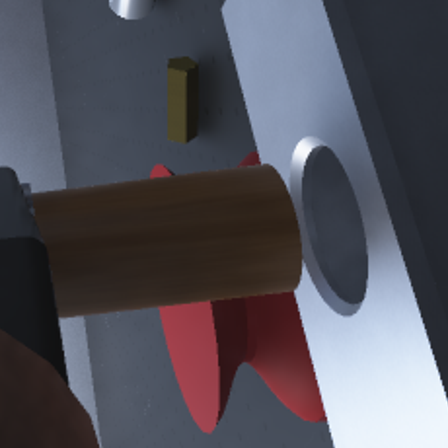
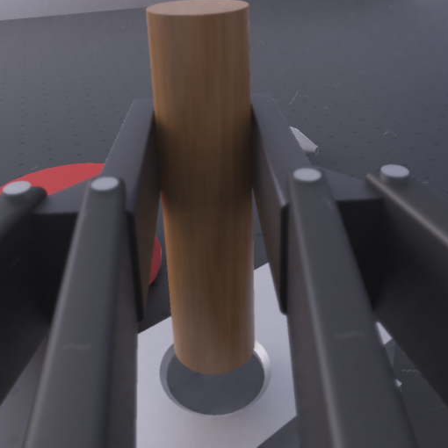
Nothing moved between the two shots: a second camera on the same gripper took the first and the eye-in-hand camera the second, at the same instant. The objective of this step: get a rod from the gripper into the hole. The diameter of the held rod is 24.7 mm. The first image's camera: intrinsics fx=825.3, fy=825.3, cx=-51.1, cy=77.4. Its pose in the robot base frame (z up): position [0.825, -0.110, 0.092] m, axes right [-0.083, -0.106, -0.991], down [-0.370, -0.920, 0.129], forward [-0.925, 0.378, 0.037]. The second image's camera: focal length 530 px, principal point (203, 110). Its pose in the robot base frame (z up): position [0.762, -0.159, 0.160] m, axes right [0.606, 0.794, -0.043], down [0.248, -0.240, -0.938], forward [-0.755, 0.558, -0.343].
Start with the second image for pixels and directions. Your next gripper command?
It's lined up and straight, so guide it straight in.
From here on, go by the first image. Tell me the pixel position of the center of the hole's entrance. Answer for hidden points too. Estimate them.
(324, 224)
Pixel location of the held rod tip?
(277, 226)
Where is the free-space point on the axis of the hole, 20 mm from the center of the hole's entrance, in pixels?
(221, 237)
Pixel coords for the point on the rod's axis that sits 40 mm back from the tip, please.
(72, 251)
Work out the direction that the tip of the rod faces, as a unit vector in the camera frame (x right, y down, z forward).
[0.99, -0.13, -0.05]
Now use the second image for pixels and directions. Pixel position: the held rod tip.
(214, 341)
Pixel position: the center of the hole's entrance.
(215, 367)
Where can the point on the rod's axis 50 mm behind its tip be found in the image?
(207, 196)
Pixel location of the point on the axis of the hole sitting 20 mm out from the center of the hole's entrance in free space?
(212, 315)
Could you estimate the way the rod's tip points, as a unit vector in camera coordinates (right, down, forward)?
[0.05, 0.94, 0.34]
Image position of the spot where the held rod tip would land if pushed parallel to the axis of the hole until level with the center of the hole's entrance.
(215, 363)
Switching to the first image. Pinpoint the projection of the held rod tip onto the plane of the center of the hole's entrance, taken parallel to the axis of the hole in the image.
(321, 221)
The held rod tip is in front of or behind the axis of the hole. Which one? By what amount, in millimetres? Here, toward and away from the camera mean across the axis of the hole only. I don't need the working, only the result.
Behind, 1 mm
